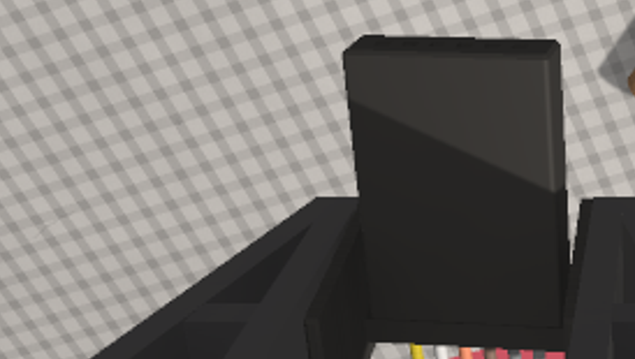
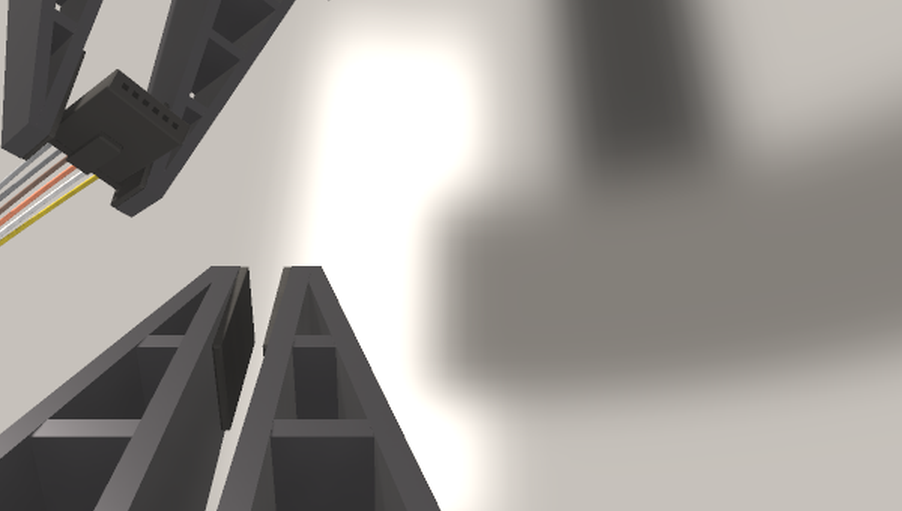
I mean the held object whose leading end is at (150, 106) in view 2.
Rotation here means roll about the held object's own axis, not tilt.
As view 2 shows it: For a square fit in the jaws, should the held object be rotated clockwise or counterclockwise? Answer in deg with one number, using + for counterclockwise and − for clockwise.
7
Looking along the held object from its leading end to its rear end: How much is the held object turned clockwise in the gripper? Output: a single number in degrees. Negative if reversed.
7
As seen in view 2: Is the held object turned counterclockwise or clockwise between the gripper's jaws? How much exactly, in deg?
Clockwise, 7°
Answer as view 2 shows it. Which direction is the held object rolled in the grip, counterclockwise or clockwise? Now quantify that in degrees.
Clockwise, 7°
